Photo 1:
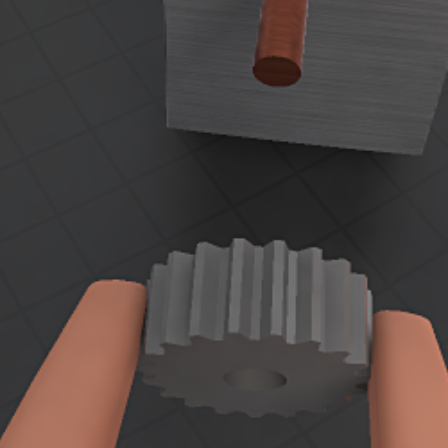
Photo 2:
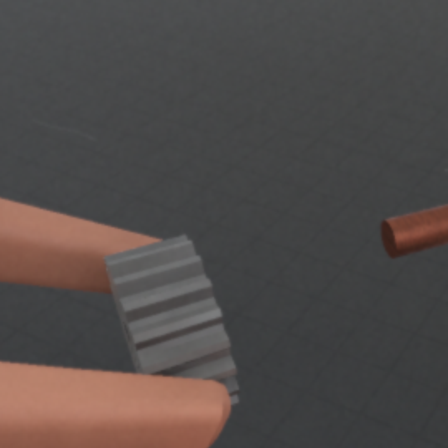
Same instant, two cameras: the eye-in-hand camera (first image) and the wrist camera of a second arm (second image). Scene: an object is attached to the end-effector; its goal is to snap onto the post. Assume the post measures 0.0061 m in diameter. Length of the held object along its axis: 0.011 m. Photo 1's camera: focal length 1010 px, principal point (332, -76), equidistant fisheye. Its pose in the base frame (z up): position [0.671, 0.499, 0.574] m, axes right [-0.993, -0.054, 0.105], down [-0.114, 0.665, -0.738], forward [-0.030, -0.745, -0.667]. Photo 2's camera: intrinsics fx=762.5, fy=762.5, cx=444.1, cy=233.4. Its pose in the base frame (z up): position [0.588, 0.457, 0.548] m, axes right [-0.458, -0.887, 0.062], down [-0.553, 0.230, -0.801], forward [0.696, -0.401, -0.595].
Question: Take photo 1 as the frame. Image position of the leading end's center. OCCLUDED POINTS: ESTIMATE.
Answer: (258, 292)
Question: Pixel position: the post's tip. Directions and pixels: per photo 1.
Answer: (276, 71)
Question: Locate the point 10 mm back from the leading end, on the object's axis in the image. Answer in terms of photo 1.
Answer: (255, 374)
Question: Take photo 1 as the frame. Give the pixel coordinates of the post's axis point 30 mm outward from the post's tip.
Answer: (251, 286)
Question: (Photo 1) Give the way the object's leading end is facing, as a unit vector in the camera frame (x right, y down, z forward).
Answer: [0.00, -0.68, 0.74]
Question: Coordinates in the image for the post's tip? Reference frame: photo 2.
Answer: (388, 239)
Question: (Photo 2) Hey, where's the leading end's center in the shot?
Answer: (209, 320)
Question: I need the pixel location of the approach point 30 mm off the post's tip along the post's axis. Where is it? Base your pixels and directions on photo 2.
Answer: (186, 290)
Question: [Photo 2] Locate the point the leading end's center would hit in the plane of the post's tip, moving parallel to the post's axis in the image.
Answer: (389, 271)
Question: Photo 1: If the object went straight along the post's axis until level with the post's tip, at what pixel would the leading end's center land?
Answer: (280, 100)
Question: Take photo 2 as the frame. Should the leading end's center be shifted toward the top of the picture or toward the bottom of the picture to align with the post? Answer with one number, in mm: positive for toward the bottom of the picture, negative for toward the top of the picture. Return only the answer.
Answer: -5
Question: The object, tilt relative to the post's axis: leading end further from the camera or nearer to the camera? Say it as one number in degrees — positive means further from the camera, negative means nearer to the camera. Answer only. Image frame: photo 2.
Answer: 2
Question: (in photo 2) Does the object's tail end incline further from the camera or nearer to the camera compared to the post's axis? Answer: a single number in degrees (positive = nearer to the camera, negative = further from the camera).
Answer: 2
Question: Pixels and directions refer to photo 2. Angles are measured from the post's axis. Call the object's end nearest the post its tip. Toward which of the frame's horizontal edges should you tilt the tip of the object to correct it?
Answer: Toward the bottom edge
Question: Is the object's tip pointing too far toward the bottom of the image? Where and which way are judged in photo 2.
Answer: No
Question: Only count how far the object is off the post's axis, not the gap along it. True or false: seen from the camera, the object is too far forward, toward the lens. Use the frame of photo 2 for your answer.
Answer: False
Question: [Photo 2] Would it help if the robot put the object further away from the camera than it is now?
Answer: No
